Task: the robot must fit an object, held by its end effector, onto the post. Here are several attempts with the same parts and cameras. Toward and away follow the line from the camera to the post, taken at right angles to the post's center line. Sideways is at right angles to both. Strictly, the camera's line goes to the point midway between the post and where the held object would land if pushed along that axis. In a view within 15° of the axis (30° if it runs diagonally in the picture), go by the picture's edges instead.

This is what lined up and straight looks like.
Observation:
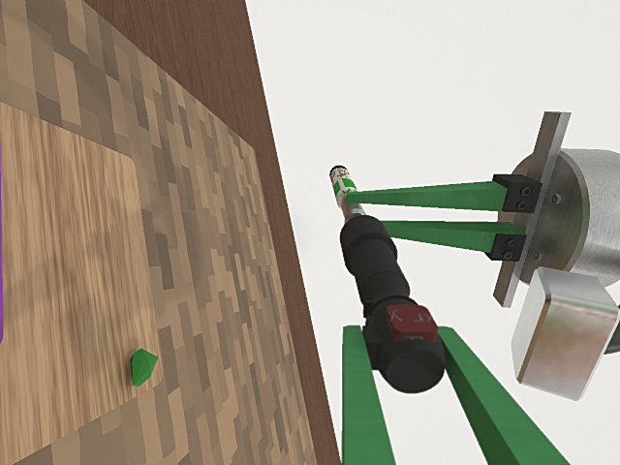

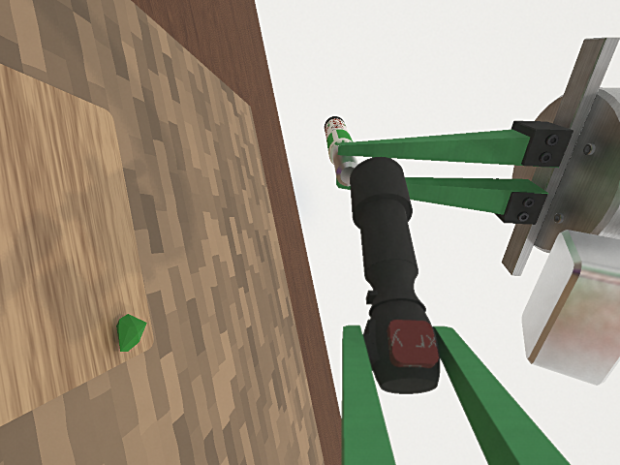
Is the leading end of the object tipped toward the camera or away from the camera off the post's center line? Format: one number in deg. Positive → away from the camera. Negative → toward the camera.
-17.8
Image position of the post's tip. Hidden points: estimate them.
[349, 175]

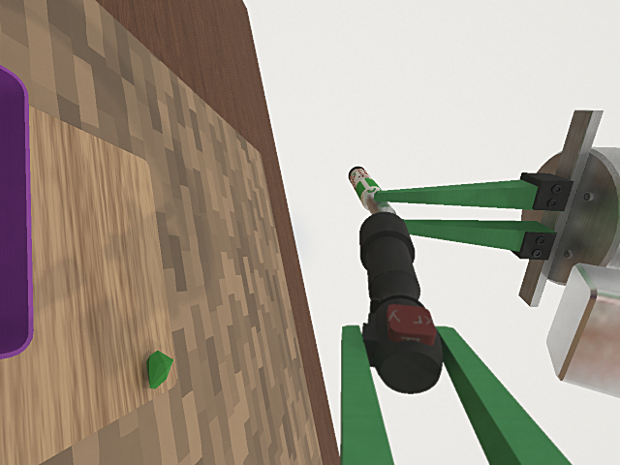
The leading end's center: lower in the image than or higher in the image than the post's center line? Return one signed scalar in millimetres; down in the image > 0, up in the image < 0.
-1
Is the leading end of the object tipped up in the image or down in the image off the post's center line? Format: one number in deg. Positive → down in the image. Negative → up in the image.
-2.5
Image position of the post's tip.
[386, 218]

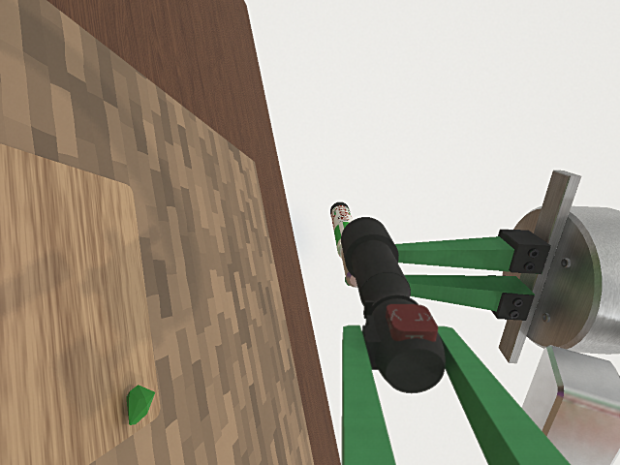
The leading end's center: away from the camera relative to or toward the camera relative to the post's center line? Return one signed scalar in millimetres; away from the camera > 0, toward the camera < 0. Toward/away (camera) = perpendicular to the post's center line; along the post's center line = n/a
-25
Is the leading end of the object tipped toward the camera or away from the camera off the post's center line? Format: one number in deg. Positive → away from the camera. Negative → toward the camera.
+0.7
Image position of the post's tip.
[357, 279]

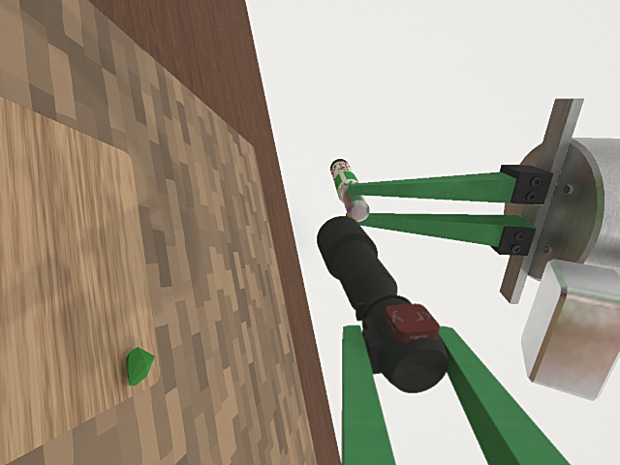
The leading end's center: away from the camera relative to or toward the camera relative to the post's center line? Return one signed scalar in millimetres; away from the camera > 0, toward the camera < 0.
+3
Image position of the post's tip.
[358, 212]

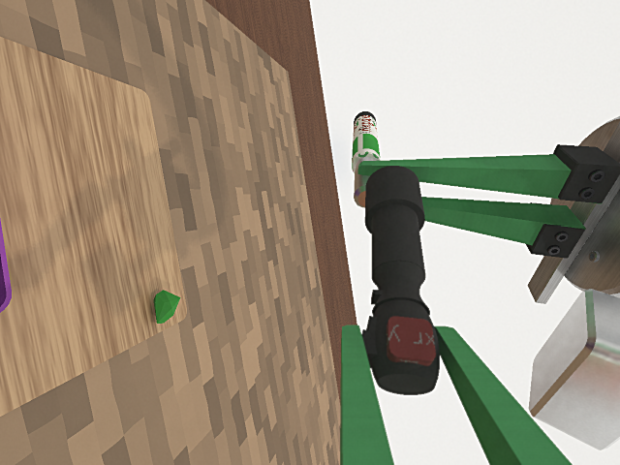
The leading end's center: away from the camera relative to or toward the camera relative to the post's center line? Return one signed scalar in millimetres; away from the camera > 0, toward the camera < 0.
-6
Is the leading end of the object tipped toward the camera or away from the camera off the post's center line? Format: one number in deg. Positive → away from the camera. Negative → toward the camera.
-9.2
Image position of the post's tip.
[367, 198]

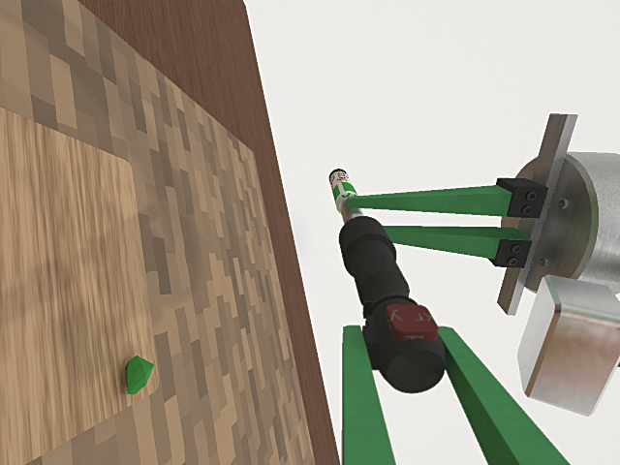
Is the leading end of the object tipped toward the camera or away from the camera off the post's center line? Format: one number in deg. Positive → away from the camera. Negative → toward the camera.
-0.3
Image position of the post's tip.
[356, 225]

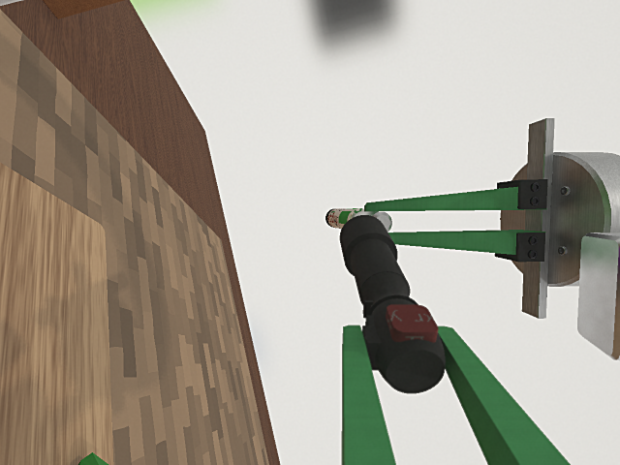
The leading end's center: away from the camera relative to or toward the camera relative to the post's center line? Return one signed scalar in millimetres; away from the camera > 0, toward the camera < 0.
-14
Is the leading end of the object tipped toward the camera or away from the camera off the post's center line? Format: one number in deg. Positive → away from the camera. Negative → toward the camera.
+4.7
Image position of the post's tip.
[382, 223]
